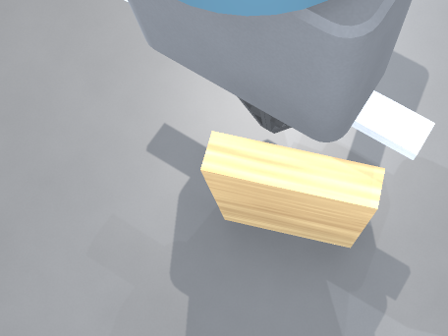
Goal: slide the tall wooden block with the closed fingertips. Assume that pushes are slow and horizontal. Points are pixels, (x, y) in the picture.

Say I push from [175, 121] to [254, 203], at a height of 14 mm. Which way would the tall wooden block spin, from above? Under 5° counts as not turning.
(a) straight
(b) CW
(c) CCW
c
